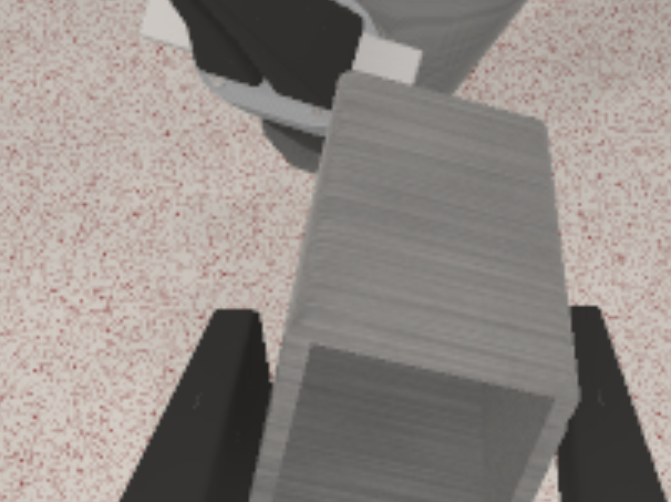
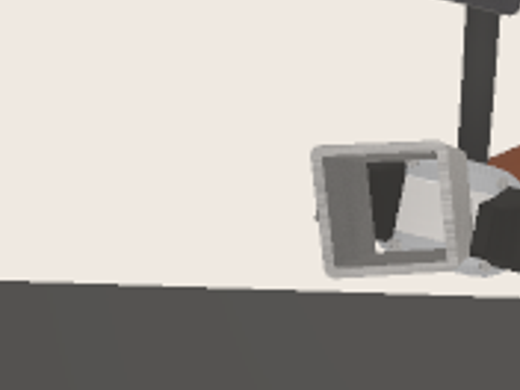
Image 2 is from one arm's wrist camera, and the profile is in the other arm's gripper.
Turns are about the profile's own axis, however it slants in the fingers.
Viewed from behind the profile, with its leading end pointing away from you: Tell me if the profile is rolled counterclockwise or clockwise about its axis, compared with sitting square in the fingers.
clockwise

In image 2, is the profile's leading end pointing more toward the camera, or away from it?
toward

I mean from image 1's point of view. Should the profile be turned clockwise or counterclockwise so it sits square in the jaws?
counterclockwise

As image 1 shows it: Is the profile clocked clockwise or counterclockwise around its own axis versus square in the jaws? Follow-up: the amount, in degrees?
clockwise, 17°
